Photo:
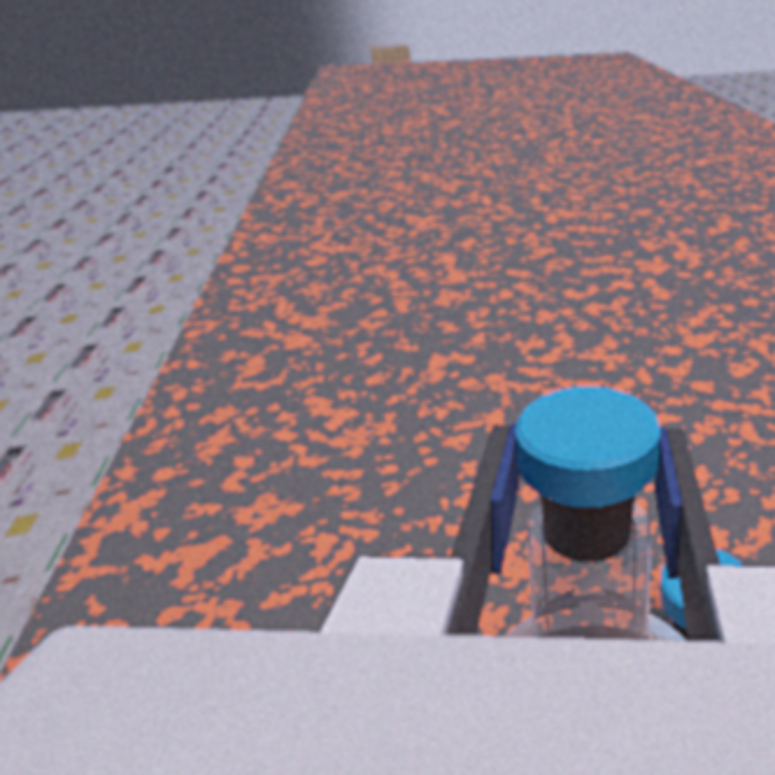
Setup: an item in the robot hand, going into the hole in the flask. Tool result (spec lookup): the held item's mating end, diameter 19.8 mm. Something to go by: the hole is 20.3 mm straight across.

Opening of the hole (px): (588, 528)
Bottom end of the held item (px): (587, 530)
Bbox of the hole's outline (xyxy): [541, 496, 636, 564]
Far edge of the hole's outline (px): (588, 496)
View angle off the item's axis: 49 degrees
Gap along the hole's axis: 2.4 mm
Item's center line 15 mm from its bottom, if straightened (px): (586, 472)
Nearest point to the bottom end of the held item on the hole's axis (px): (588, 519)

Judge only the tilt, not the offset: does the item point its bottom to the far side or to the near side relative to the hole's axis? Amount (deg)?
2 degrees to the near side

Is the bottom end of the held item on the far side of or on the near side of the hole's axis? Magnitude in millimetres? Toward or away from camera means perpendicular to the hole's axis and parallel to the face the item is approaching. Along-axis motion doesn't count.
3.2 mm to the near side

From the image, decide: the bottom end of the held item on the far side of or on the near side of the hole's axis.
Near side
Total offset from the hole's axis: 3.2 mm
